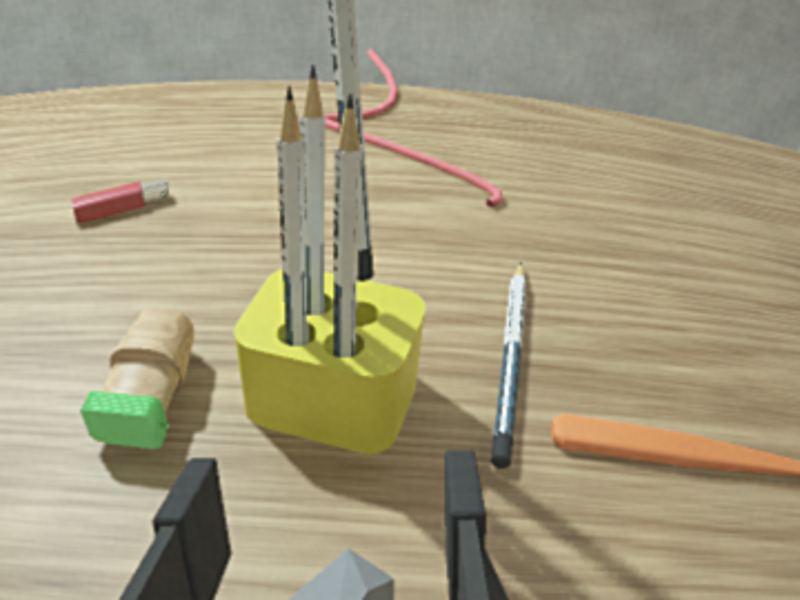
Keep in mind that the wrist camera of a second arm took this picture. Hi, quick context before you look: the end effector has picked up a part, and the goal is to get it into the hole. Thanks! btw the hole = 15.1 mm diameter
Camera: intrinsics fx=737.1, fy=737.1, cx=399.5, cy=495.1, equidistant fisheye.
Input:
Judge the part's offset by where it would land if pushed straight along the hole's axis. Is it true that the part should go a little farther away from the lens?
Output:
No
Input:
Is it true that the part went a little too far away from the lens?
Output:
Yes
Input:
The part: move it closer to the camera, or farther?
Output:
Closer
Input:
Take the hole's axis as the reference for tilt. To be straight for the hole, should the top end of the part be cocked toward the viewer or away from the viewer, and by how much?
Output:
Toward the viewer, 9°
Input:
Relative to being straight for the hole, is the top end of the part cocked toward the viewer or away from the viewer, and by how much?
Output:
Away from the viewer, 9°
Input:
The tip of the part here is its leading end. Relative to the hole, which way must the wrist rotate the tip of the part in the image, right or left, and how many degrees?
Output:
Left, 6 degrees
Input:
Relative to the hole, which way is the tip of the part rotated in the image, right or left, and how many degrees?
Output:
Right, 6 degrees
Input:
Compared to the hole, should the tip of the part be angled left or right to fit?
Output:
Left.
